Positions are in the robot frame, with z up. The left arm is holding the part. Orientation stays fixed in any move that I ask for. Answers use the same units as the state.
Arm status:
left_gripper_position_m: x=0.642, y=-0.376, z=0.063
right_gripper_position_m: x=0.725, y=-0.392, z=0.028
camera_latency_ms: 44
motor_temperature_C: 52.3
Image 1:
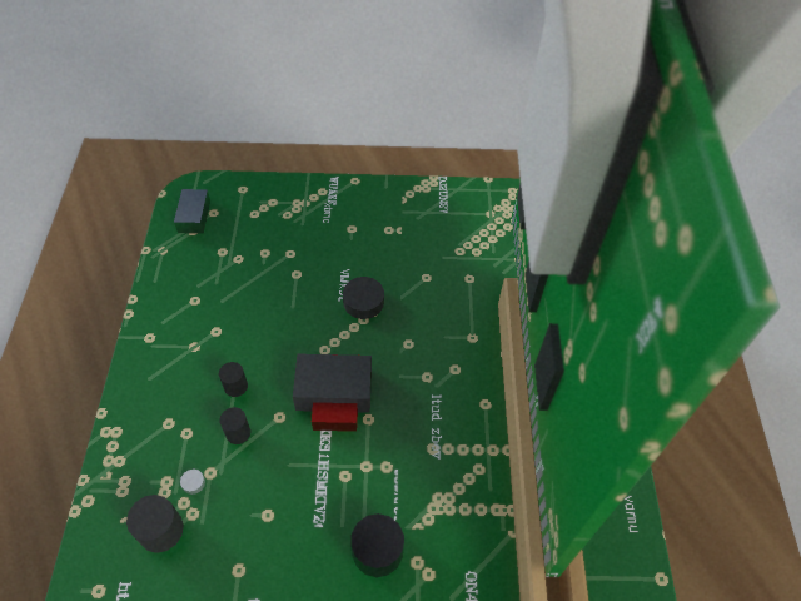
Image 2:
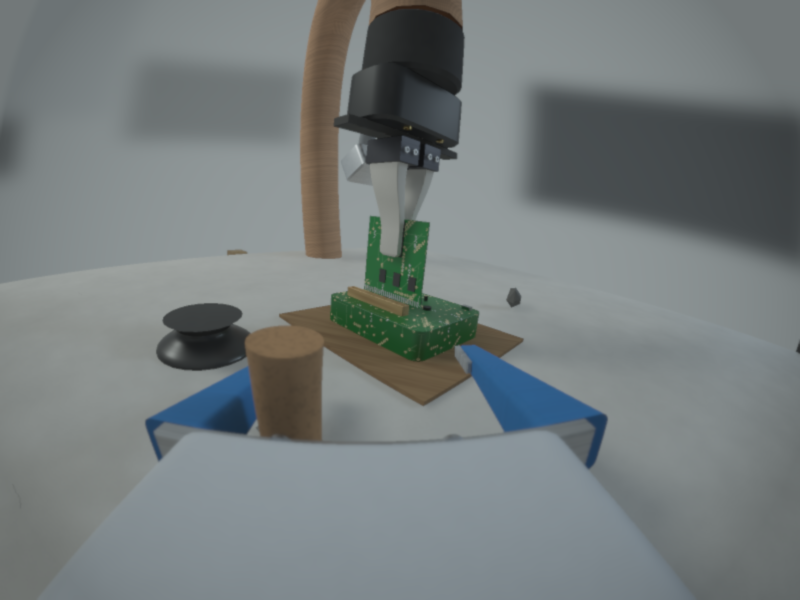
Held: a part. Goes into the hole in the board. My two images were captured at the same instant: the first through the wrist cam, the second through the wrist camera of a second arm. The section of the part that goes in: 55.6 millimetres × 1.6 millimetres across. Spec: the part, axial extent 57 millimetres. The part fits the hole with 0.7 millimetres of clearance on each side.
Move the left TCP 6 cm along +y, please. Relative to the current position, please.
x=0.000, y=0.060, z=0.000
